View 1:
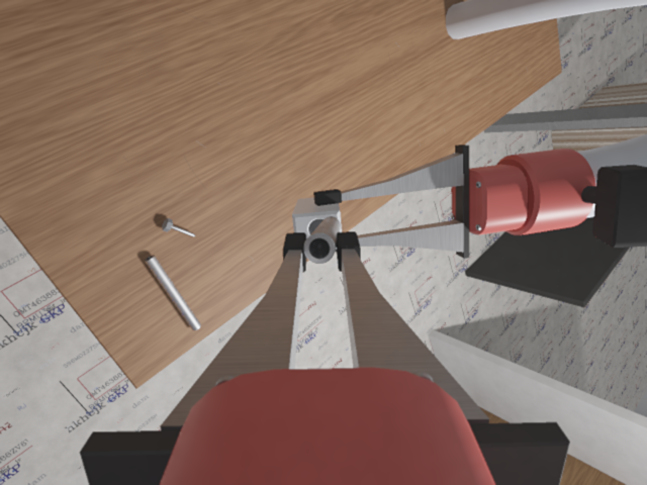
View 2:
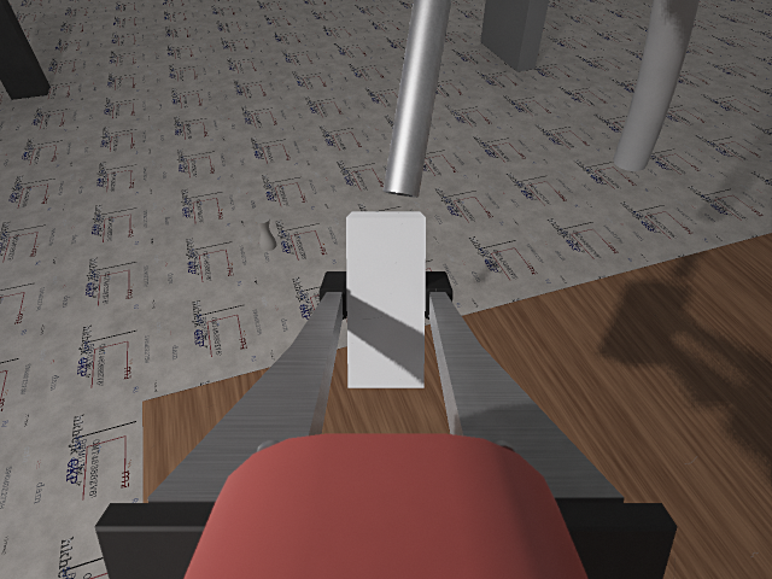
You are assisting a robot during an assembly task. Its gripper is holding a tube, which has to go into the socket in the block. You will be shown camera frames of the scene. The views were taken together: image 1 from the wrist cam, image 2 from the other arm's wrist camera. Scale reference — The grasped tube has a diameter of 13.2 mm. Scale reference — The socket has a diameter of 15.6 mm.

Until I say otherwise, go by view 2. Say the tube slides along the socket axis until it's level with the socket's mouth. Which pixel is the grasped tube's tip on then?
(400,211)
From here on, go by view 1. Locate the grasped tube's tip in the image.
(331,225)
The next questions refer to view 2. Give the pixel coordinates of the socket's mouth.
(391,211)
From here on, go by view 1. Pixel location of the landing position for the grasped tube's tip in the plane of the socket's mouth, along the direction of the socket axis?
(331,223)
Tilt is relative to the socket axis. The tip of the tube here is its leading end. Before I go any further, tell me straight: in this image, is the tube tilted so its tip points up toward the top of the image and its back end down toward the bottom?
No
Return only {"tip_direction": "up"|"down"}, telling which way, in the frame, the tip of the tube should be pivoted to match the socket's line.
{"tip_direction": "up"}
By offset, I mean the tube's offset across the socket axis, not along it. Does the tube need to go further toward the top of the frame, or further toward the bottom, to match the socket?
Further toward the bottom
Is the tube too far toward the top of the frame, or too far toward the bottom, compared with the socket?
Too far toward the top
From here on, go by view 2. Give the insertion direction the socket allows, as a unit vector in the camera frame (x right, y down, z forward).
[0.00, 0.99, 0.15]
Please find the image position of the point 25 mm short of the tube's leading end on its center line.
(412,124)
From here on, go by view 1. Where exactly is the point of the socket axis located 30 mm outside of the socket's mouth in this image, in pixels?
(318,241)
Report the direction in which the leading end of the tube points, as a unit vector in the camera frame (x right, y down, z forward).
[0.06, -0.12, 0.99]
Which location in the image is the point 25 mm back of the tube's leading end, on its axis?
(329,229)
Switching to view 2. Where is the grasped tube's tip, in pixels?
(400,194)
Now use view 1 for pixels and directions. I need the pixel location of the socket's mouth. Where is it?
(319,229)
